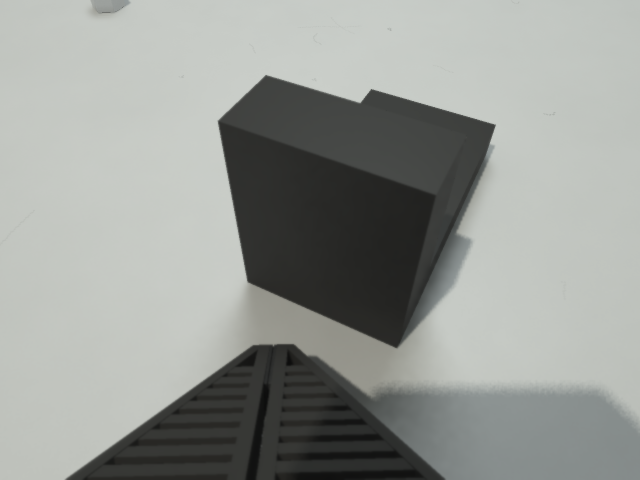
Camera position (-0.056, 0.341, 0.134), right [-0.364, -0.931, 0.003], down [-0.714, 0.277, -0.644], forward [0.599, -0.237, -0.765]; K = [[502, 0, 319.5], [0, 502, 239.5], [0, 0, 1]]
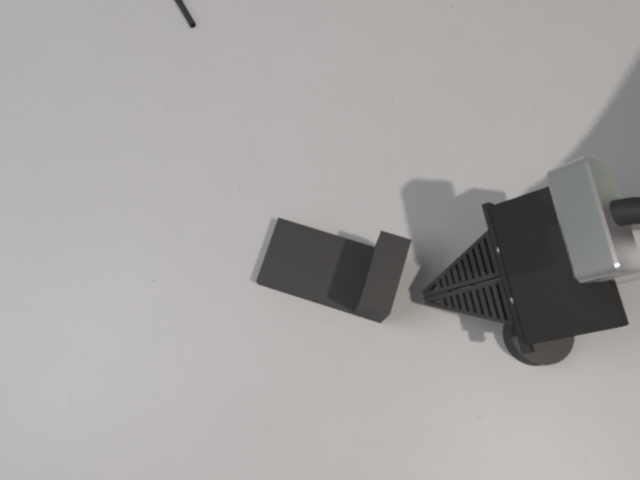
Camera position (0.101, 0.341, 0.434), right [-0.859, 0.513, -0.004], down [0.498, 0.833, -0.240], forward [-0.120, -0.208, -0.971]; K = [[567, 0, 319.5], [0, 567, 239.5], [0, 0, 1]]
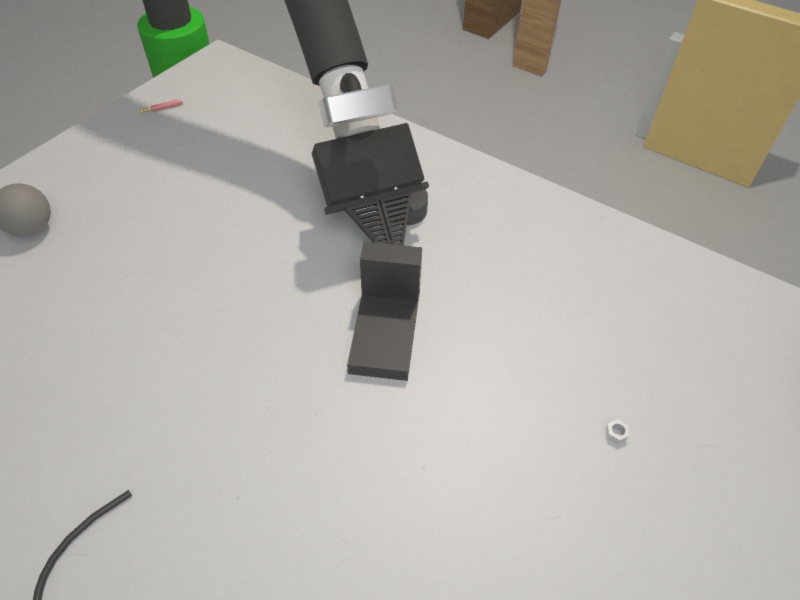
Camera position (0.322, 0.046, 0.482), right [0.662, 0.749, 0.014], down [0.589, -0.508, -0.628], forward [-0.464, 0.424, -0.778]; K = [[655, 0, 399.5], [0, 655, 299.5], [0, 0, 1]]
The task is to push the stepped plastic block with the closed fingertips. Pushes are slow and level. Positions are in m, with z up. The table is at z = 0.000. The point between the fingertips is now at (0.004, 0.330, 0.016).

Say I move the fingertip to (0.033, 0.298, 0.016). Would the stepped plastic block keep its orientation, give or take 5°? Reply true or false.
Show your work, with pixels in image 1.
The push goes from (274, 358) to (343, 243).
In image 1, it goes mostly up.
The center of mass is at (366, 199). Projected to the push's height, it's at (365, 210).
The push's line passes through the center of mass.
Pushing up, through the center of mass, slides it with almost no turn.
Answer: true

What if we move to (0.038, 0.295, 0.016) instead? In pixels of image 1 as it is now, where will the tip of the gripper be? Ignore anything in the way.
(345, 230)
